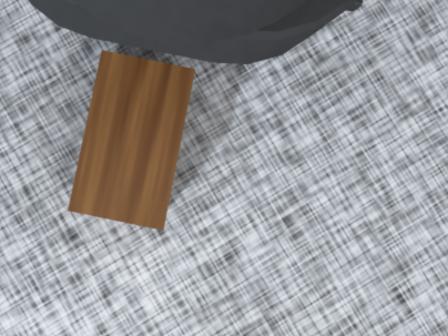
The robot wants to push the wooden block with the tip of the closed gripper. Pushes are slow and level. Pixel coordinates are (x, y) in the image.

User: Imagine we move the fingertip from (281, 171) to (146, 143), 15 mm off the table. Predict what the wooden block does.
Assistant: It slides along with almost no turn.

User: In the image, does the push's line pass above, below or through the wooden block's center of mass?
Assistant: Through it

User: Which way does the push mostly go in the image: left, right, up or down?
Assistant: left
